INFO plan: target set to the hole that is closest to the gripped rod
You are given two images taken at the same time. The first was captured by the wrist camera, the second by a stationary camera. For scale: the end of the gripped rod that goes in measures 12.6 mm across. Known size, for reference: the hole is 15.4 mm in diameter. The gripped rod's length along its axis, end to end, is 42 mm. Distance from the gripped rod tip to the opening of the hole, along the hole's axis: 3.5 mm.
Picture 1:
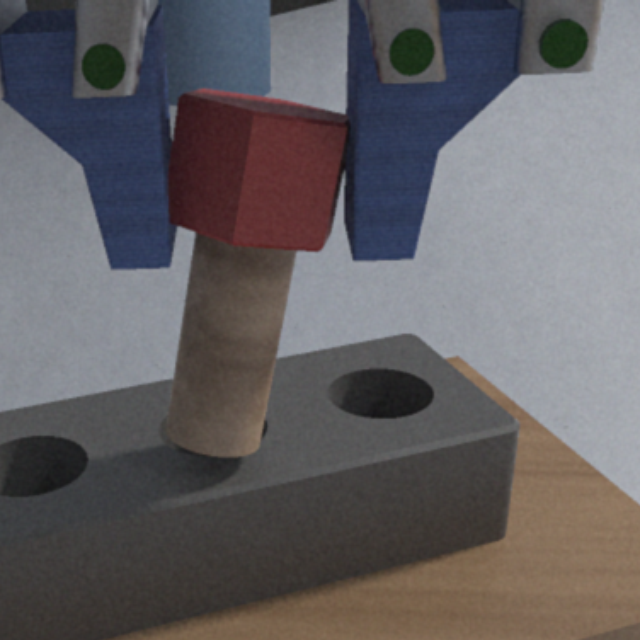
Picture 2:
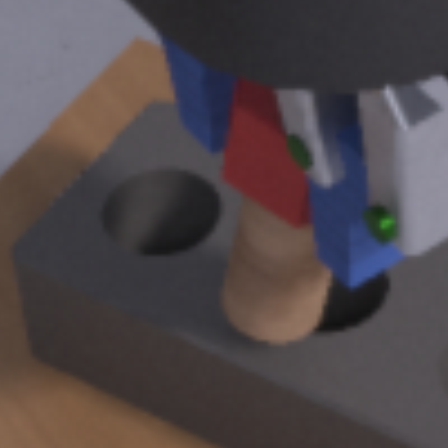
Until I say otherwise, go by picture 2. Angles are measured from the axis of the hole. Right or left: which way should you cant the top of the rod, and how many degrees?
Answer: Left, 13 degrees
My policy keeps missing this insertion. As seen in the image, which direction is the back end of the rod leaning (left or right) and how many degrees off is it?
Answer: Right, 13 degrees
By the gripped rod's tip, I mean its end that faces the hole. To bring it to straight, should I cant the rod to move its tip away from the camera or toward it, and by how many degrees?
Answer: Tip toward the camera, 6°
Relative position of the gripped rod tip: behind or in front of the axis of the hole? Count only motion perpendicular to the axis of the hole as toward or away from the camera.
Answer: in front
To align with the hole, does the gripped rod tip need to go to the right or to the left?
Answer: right
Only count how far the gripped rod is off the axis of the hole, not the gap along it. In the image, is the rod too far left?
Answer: Yes
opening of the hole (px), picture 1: (213, 427)
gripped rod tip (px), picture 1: (212, 436)
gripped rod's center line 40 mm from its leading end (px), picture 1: (266, 122)
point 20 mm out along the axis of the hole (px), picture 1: (205, 294)
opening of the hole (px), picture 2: (327, 287)
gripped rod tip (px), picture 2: (272, 301)
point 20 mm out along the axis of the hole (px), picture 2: (314, 175)
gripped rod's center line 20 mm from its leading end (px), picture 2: (295, 200)
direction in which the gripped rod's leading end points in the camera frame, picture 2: [-0.19, 0.56, 0.80]
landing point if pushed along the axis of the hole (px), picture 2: (274, 321)
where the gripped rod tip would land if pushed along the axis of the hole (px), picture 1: (213, 459)
